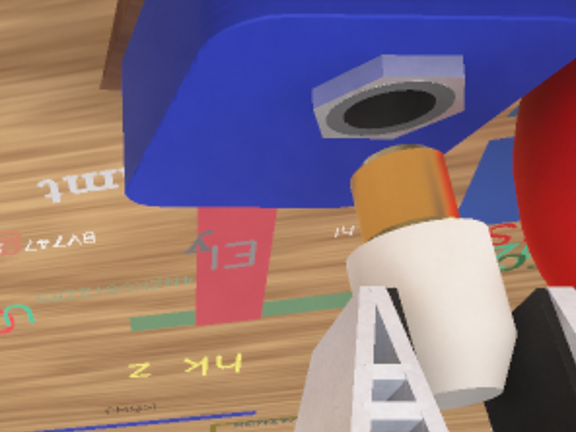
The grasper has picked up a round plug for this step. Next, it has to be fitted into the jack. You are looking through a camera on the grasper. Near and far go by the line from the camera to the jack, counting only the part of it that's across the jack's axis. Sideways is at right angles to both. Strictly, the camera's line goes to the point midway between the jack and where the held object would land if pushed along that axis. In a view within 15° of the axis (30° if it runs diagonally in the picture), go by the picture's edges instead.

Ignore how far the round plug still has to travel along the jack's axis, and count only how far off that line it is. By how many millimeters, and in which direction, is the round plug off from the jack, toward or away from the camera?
8.6 mm toward the camera

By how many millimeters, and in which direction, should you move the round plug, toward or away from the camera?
8.6 mm away from the camera

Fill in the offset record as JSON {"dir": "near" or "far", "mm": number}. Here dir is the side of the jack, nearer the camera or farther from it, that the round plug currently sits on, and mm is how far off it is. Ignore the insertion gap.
{"dir": "near", "mm": 8.6}

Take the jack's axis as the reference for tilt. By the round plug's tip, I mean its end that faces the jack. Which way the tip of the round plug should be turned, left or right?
It should be turned to the right.

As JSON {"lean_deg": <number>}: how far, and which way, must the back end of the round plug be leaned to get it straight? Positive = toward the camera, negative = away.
{"lean_deg": -5}

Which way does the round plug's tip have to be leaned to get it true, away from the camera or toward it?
Toward

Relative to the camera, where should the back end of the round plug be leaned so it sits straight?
Away from the camera
